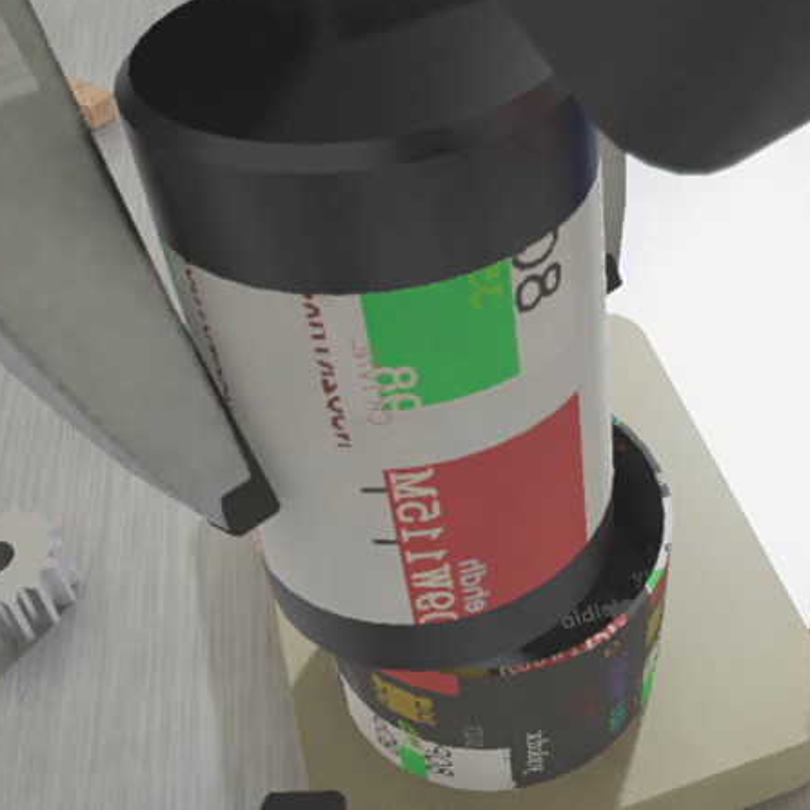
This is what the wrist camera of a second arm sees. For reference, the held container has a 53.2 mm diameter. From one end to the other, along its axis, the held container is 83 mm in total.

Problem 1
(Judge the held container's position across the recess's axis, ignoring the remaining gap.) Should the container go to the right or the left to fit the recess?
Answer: It should go to the right.

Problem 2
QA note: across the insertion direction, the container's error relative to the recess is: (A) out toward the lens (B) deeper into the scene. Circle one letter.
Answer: A

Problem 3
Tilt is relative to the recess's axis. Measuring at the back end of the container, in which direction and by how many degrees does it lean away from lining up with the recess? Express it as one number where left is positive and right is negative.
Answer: +2°

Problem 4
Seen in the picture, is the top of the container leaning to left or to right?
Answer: left

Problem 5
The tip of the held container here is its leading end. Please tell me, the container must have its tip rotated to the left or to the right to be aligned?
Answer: To the left.

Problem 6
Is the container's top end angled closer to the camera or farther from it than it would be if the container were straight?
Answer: It's angled farther from the camera.
